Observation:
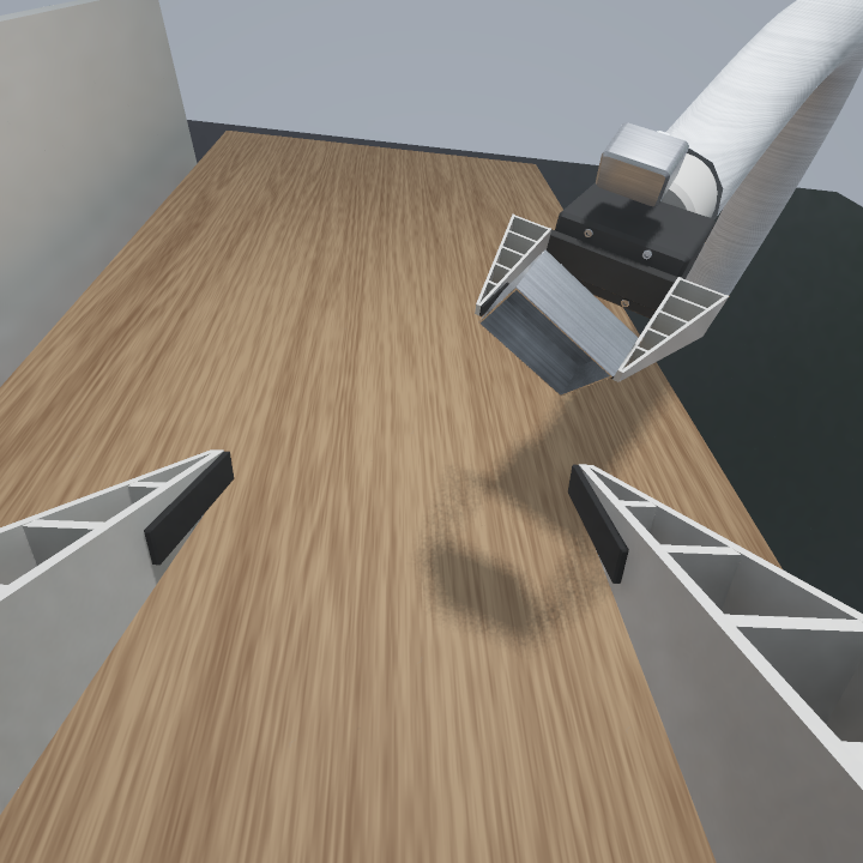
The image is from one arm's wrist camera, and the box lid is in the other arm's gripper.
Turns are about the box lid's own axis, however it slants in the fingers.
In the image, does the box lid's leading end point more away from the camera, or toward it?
Toward
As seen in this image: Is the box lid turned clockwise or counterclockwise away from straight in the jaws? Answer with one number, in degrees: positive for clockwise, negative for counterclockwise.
+29
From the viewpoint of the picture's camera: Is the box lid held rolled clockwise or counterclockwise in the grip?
Clockwise
